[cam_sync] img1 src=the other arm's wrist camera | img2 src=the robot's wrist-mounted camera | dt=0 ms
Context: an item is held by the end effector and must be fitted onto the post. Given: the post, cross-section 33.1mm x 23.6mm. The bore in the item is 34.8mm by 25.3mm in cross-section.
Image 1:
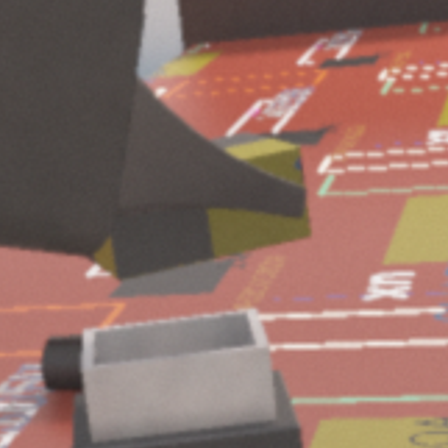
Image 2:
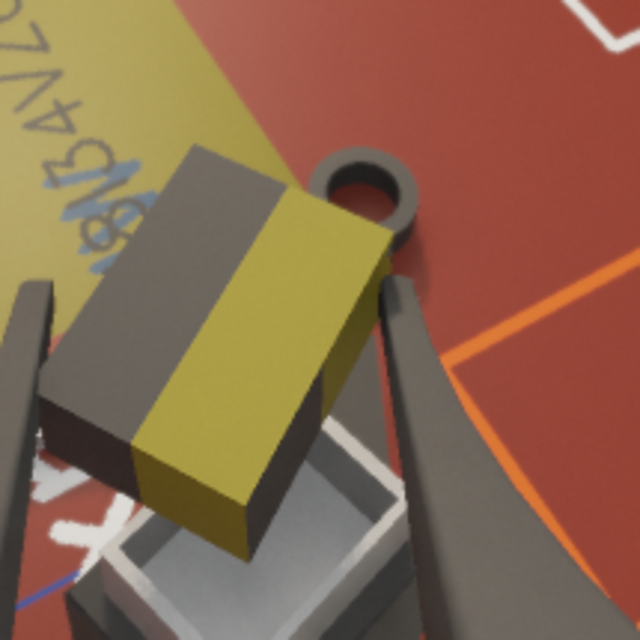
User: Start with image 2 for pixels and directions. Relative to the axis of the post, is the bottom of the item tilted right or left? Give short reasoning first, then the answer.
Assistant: Bottom at (222, 375)
10 mm back along its center line: (219, 336)
If it were straight, that would be at (223, 335)
The difference has a component of 3.5 px left
At about 8.35 px/mm, that's 3.5 / 8.35 = 0.4 mm
Its tail end leans asin(0.4 / 10) = 2° that way, so its bottom points right
Final answer: right
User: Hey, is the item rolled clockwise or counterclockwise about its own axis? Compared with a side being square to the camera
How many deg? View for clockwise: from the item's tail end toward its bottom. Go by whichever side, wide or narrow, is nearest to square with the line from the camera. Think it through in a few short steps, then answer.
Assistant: Across its bottom, its midline runs from (128, 327) to (323, 426)
Square to the camera, that would run from (111, 386) to (333, 364)
So it's rolled about 34° clockwise
Final answer: 34 degrees clockwise
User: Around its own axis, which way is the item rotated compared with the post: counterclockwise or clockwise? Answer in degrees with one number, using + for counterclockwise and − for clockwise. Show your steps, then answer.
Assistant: Across its bottom, its midline runs from (128, 327) to (323, 426)
Matched to the post, that would run from (146, 305) to (305, 450)
So it's rolled about 16° counterclockwise
Final answer: 16
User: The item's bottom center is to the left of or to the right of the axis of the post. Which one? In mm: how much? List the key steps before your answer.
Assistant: Bottom at (222, 375), post at (260, 523)
Gap along the axis ≈ 13.5 mm
Pushed straight on, it lands at (222, 424)
Its miss has a component of 40.3 px left
Scale that way ≈ 7.8 px/mm
Offset = 40.3 / 7.8 = 5.2 mm
Final answer: 5.2 mm left
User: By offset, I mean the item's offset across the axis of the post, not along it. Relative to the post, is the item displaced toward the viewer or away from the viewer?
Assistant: Away from the viewer
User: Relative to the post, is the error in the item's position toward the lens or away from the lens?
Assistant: Away from the lens
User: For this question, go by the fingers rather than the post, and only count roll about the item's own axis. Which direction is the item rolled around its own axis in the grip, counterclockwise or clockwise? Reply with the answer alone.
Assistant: clockwise
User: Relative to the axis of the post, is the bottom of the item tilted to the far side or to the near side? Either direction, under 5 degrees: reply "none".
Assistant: none
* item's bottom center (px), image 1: (191, 246)
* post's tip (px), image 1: (172, 337)
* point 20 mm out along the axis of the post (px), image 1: (159, 232)
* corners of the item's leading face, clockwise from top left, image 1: (78, 254), (257, 214), (312, 237), (117, 281)
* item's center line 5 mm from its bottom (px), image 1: (187, 220)
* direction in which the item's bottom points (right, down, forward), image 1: [0.16, 0.95, 0.28]
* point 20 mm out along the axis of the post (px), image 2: (264, 453)
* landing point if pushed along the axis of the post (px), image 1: (199, 314)
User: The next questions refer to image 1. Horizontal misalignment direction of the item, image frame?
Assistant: right
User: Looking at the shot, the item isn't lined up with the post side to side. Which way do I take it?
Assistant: Left
